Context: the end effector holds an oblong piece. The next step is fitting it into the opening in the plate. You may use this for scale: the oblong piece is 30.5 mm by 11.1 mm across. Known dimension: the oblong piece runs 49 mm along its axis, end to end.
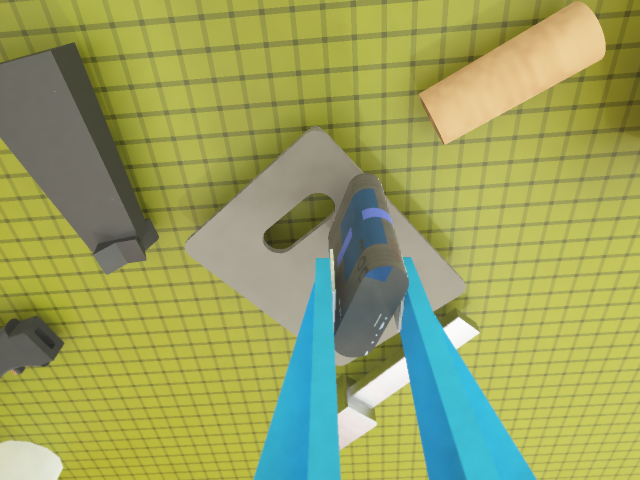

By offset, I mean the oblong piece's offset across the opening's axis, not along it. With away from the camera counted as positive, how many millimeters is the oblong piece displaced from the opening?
-7.1 mm
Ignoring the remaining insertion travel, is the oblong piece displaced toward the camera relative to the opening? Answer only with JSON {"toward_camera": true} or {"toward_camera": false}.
{"toward_camera": true}
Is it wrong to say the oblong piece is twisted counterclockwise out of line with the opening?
No
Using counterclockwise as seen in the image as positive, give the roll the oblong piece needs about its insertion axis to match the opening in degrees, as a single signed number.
-29
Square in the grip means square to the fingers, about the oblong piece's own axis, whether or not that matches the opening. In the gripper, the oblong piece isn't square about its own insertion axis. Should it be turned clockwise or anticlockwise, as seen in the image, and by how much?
anticlockwise, 19°
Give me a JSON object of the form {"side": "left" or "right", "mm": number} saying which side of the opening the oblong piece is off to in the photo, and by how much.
{"side": "right", "mm": 19.5}
